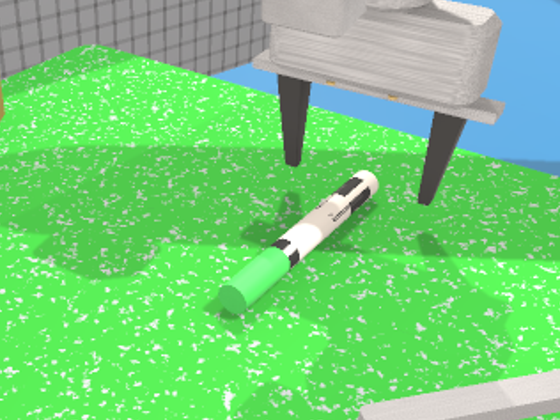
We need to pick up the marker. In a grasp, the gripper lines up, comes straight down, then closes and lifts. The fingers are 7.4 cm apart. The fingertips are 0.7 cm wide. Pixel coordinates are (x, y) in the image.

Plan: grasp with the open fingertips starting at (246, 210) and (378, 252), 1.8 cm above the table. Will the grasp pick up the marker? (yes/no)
no
